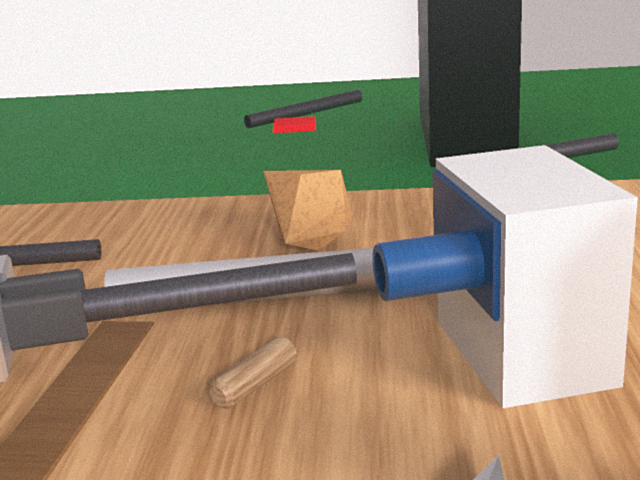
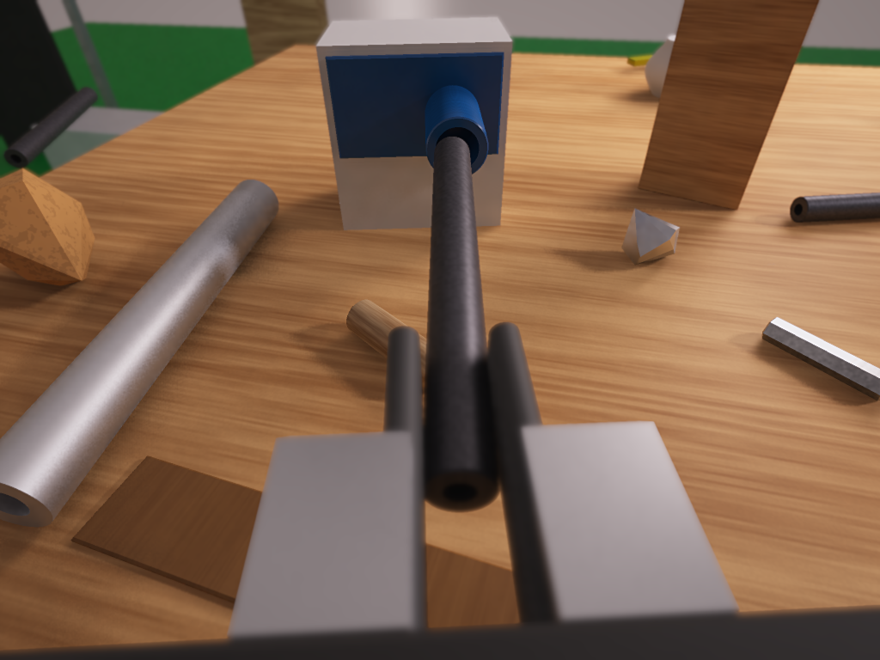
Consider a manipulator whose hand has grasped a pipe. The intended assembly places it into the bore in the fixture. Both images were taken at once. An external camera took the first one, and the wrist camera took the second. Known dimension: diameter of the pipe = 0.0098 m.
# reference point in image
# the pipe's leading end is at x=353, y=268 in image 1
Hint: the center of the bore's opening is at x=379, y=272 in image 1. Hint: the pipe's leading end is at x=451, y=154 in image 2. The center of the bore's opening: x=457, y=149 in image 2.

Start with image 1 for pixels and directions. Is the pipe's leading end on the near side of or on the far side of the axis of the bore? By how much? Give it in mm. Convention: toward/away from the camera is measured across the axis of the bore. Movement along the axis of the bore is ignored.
Far side, 1.0 mm
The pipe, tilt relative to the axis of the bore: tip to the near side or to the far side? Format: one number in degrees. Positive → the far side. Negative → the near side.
-2
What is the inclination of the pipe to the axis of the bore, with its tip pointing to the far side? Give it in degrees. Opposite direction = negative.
-2
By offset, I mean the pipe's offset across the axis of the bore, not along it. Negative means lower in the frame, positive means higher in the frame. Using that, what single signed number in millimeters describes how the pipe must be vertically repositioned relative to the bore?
-2.3 mm
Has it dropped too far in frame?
No
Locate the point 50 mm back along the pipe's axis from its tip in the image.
x=189, y=291
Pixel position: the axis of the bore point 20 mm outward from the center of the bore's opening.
x=316, y=281
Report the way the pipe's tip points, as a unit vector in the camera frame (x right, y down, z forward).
[0.98, -0.13, 0.13]
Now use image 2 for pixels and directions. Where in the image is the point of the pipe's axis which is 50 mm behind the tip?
x=454, y=255
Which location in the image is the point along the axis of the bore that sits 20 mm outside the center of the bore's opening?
x=461, y=179
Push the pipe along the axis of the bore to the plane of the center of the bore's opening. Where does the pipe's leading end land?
x=450, y=143
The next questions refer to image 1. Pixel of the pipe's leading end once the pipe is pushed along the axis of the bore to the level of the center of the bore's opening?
x=378, y=264
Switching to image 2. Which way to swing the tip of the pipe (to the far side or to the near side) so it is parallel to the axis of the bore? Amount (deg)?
Far side, 1°
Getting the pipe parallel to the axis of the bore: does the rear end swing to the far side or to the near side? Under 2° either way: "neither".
neither
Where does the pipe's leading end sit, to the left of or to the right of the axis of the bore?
Left
